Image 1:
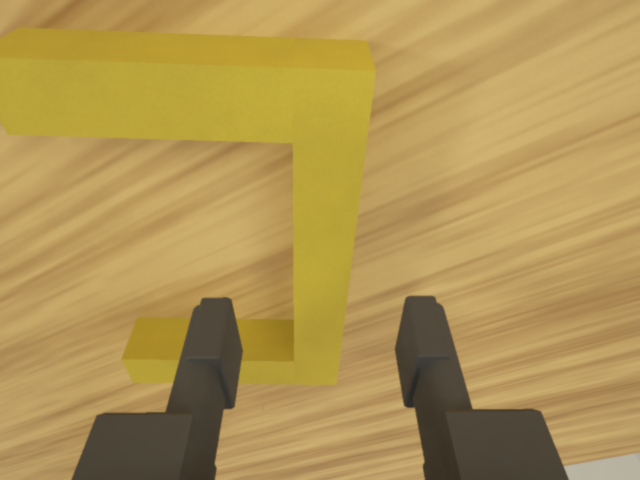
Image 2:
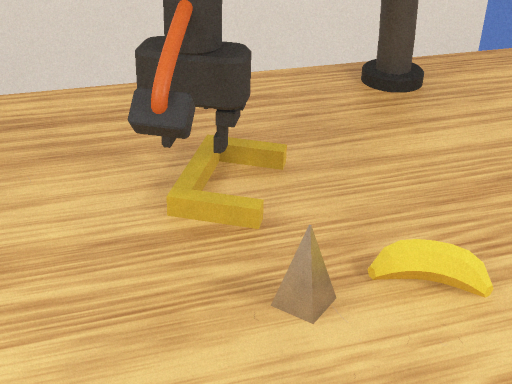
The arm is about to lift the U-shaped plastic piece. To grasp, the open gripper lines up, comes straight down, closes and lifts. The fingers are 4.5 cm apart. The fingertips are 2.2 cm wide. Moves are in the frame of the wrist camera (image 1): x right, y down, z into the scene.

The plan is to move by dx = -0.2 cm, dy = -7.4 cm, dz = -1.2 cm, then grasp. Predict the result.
A finger hits the U-shaped plastic piece on the way in.
